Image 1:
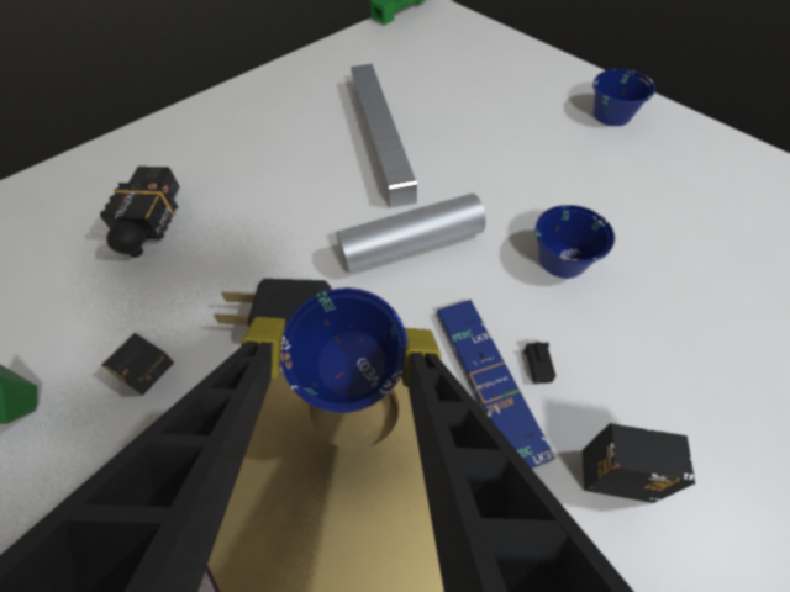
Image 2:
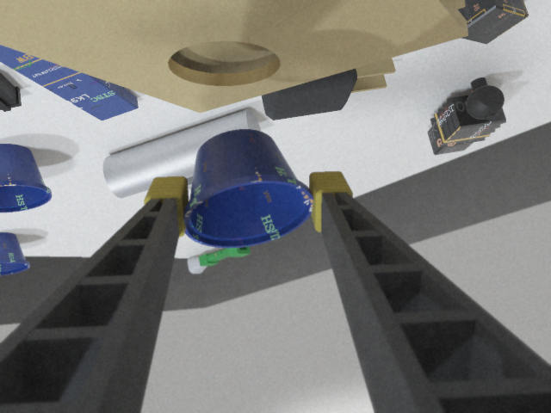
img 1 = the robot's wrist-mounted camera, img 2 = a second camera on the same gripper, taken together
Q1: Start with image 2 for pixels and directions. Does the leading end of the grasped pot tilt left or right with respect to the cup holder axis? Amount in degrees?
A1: left, 8°
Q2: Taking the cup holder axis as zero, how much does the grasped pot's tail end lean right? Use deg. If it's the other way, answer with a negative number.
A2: 8
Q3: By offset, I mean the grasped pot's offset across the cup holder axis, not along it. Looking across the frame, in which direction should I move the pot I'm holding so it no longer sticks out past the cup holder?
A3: To the left.
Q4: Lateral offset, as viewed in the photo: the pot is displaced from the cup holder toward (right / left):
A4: Right
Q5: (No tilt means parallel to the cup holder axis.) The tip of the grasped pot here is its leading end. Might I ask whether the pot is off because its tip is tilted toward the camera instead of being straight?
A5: No
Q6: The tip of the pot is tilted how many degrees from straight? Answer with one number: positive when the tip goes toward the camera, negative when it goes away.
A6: -21°
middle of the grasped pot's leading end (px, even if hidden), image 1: [352, 364]
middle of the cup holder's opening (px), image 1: [354, 405]
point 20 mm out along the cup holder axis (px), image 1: [358, 377]
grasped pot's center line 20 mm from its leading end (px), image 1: [344, 348]
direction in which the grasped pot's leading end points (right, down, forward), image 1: [0.04, 0.36, 0.93]
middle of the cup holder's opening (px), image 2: [224, 65]
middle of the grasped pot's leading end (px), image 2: [236, 154]
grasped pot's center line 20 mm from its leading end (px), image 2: [248, 212]
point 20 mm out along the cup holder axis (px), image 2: [226, 129]
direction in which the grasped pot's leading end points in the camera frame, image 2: [-0.20, -0.86, 0.47]
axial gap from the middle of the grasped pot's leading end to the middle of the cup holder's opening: 27.6 mm
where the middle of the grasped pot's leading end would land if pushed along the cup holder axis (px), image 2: [233, 65]
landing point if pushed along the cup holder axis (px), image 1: [347, 404]
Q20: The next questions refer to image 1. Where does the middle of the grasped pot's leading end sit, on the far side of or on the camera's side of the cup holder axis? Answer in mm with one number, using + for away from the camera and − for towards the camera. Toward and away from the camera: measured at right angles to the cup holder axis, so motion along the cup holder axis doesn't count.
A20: 0.1
